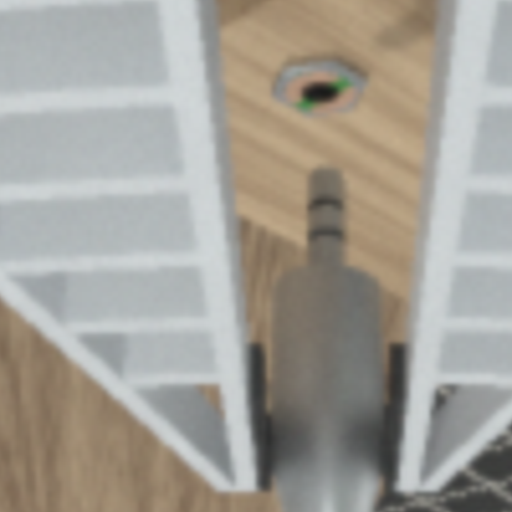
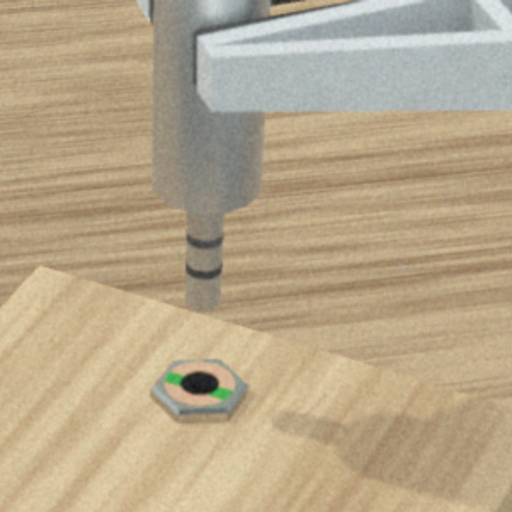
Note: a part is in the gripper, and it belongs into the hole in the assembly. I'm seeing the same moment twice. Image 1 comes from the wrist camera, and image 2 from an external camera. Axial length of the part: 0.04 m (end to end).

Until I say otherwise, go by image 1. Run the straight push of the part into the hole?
No. Move the part 0.6 mm left. Then slide it straight in.
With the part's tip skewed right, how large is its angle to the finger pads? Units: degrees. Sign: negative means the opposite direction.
0
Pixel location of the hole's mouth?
(320, 92)
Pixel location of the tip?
(326, 172)
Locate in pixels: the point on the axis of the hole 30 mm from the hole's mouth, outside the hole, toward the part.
(320, 344)
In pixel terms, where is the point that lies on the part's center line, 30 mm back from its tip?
(327, 439)
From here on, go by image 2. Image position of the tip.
(202, 304)
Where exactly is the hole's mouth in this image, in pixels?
(199, 383)
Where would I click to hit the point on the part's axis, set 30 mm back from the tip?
(211, 31)
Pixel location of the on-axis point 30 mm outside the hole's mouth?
(203, 127)
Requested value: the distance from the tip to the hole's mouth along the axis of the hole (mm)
10.2 mm
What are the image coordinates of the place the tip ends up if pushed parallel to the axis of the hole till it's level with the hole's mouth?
(201, 387)
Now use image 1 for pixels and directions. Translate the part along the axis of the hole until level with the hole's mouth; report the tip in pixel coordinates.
(325, 92)
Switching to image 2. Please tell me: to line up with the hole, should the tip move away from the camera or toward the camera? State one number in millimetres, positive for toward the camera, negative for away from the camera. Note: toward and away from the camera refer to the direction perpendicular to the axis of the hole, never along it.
-0.5
